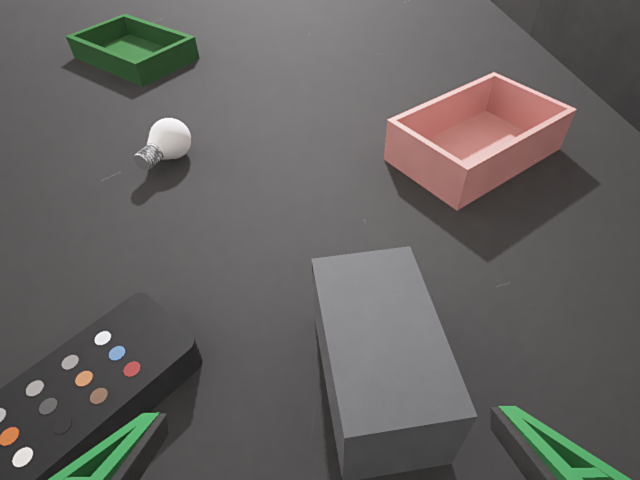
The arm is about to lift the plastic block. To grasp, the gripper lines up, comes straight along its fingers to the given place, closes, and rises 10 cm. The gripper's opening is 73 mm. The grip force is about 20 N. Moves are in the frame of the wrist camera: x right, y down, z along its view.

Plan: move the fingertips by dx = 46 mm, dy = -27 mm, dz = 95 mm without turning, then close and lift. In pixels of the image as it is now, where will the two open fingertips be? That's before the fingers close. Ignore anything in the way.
(345, 273) and (512, 269)

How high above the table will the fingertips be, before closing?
45 mm

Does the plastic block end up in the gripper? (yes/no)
no

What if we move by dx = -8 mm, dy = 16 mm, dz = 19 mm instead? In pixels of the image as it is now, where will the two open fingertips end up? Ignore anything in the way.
(160, 455) and (432, 450)

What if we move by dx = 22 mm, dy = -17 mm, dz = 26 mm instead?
(276, 327) and (534, 322)
